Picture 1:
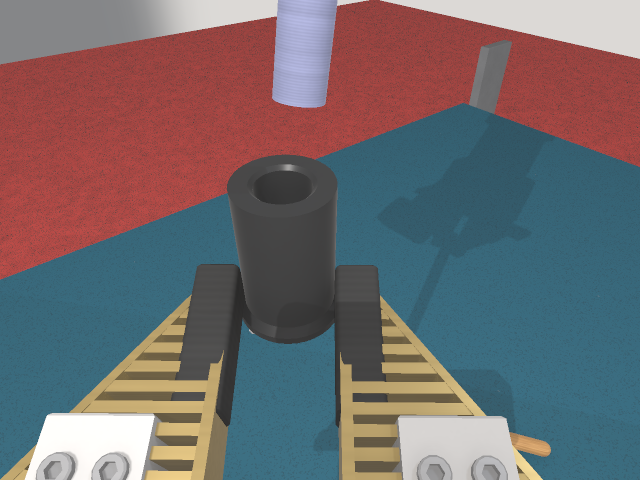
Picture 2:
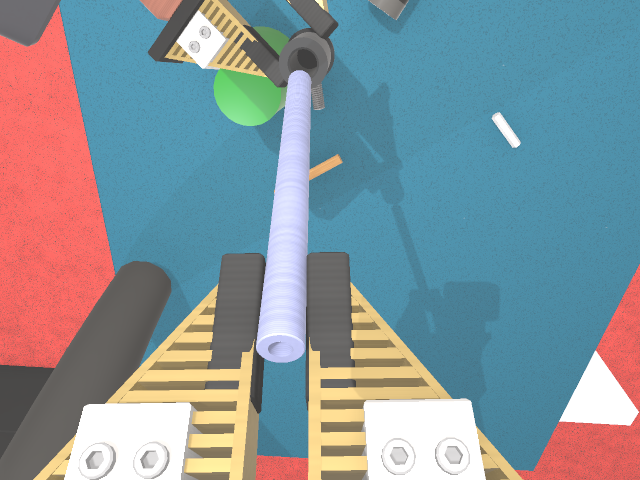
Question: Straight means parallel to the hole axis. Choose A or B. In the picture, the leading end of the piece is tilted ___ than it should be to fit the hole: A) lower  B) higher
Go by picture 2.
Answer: B

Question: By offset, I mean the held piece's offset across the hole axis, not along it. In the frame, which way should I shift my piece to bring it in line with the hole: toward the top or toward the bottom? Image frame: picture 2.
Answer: top

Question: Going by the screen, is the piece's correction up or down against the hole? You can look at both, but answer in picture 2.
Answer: The correction is up on the screen.

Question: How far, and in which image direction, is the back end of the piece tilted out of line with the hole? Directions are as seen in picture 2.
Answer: 4° to the right
